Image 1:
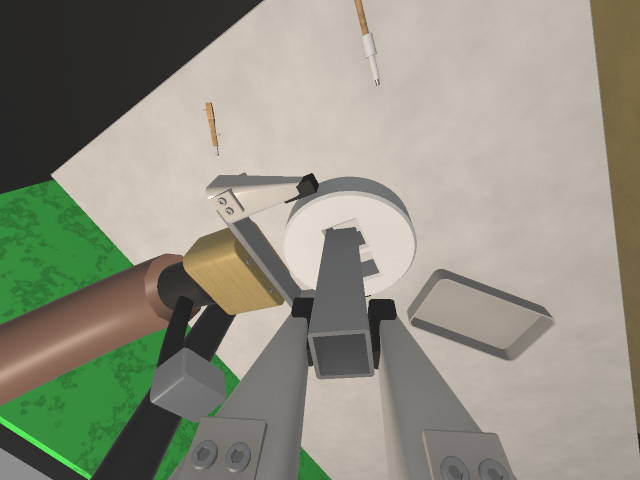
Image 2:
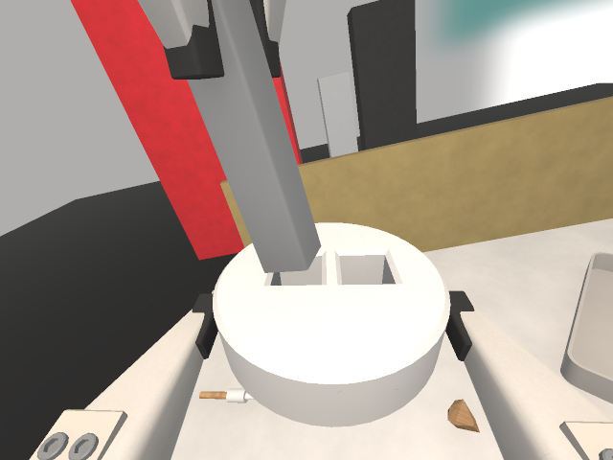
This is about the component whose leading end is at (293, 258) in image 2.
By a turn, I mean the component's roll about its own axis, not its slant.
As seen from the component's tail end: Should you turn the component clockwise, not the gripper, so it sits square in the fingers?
Yes

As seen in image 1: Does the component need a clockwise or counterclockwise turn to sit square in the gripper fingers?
Clockwise
